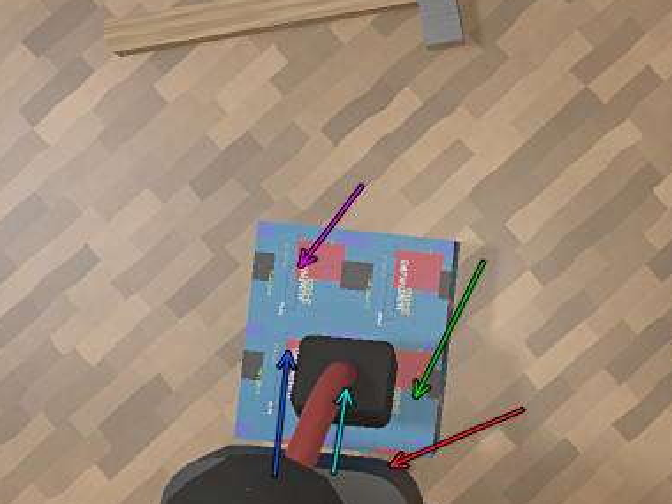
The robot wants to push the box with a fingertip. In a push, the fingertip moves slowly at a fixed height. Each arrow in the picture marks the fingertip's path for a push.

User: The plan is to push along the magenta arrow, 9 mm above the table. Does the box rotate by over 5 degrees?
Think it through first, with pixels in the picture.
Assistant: The push goes from (361, 186) to (300, 265).
In the picture, it goes mostly down.
The center of mass is at (350, 337).
The push's line passes left of the center of mass.
Pushing down, left of the center of mass, turns it counterclockwise.
Answer: Yes.
